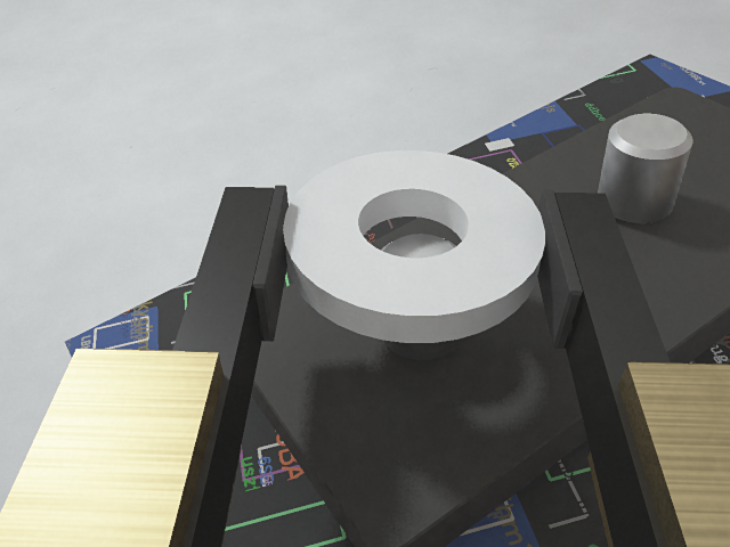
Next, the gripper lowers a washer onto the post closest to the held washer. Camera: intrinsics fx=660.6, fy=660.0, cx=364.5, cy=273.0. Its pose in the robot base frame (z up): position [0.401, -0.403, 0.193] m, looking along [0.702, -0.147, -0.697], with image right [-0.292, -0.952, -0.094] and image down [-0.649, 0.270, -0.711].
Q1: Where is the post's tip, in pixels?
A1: (418, 259)
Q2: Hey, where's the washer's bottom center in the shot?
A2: (411, 249)
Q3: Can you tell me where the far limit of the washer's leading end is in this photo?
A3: (407, 177)
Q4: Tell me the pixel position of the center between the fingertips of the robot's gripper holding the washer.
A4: (412, 215)
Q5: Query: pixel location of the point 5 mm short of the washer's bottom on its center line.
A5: (412, 229)
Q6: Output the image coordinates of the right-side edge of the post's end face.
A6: (457, 257)
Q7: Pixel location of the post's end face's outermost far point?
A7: (417, 233)
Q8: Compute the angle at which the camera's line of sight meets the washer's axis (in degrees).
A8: 49°
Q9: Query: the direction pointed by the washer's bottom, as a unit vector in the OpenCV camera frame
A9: [0.01, 0.73, 0.68]
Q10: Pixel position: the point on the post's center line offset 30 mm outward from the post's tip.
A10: (411, 126)
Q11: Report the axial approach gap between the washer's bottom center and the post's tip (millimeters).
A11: 3.3 mm
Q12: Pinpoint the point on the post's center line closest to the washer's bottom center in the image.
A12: (418, 246)
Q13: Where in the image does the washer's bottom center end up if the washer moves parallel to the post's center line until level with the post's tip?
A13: (412, 261)
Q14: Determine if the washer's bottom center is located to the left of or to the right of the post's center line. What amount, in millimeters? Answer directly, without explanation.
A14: Left, 1.3 mm
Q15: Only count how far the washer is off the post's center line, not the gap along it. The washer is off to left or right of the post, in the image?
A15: Left
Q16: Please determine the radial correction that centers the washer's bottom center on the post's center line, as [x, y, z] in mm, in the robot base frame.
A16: [0.2, -1.4, 0.0]
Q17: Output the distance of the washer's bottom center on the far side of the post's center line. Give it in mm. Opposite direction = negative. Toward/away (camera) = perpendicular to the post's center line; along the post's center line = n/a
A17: -0.6
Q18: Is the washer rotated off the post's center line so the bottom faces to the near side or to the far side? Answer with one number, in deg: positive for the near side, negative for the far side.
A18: 1
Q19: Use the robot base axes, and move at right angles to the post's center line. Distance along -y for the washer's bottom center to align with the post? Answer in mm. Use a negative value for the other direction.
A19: 1.4
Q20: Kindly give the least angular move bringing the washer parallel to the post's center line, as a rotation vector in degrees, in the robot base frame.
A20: [-5, 0, 0]
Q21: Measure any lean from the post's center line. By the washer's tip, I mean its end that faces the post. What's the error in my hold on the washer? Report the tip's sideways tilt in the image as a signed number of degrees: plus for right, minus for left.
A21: -5°
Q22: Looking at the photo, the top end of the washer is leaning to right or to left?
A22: right
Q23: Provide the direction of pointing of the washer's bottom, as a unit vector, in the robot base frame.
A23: [0.01, 0.09, -1.00]
